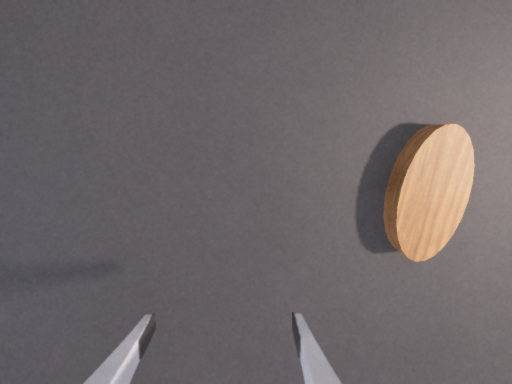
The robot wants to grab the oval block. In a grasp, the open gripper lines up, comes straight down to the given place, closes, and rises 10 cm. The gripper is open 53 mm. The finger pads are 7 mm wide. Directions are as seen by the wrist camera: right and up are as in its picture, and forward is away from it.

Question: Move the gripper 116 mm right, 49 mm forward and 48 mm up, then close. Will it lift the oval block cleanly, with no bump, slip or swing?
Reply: No.
